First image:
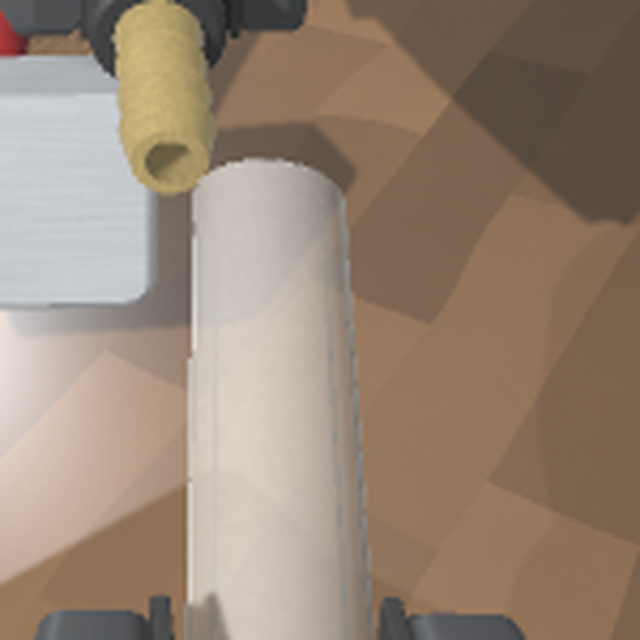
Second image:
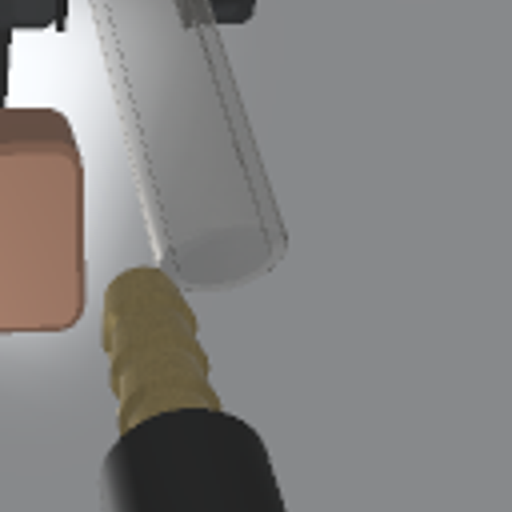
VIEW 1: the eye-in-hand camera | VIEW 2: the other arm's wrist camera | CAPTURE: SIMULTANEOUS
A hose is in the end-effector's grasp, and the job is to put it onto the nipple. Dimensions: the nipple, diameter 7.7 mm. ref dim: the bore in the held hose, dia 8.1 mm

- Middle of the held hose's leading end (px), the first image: (268, 197)
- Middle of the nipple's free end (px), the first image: (169, 162)
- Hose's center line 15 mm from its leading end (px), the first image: (273, 403)
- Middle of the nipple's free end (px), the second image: (140, 296)
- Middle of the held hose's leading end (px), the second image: (224, 260)
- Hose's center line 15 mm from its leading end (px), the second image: (178, 103)
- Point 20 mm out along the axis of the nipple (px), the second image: (101, 138)
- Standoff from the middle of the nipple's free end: 2 mm
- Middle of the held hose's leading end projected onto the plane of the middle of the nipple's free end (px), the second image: (230, 278)
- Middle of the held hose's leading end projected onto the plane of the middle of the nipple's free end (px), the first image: (265, 178)

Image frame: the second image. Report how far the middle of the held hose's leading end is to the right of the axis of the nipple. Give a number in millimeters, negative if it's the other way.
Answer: 7

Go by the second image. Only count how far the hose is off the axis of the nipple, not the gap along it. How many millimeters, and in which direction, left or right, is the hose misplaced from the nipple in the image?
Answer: 7 mm, right

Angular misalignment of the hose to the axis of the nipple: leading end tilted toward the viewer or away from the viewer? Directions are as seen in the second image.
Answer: Away
